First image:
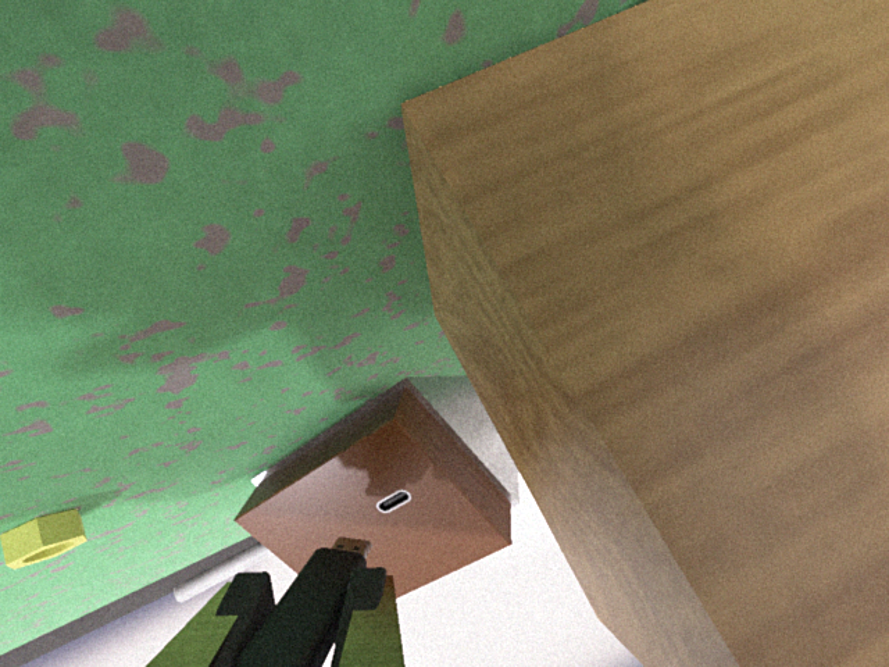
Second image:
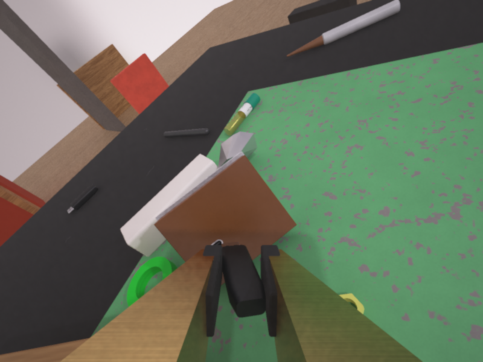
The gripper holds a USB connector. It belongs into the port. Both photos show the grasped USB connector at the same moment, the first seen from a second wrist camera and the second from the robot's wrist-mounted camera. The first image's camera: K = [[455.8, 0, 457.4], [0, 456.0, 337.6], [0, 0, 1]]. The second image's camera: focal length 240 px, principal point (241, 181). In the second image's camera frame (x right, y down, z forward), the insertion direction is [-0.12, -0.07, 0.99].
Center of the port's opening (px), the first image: (393, 501)
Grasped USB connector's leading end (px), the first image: (354, 542)
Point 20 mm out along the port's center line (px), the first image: (371, 576)
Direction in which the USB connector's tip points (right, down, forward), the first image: [0.18, -0.22, 0.96]
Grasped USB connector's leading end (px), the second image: (230, 244)
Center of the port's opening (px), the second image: (214, 247)
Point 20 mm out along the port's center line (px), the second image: (214, 263)
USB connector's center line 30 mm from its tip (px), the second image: (245, 290)
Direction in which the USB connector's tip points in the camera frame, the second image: [-0.21, -0.26, 0.94]
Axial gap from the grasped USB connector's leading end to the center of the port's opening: 9 mm
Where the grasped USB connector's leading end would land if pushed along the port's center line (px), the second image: (228, 238)
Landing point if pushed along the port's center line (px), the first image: (365, 512)
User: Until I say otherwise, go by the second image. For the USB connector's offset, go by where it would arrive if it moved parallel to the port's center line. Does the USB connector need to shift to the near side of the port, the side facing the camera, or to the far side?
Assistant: far
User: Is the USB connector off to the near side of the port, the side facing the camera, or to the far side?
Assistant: near
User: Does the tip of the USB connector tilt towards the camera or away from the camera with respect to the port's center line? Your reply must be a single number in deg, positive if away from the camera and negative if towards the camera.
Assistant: -11.9
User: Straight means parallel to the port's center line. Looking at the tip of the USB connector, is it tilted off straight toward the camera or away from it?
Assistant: Toward
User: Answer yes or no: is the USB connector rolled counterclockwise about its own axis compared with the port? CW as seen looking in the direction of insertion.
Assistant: No
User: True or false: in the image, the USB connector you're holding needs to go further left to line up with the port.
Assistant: True
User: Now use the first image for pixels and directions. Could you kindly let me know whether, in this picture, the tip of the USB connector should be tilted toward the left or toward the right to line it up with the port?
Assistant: The tip should be tilted toward the left.
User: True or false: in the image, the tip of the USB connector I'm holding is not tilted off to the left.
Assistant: True
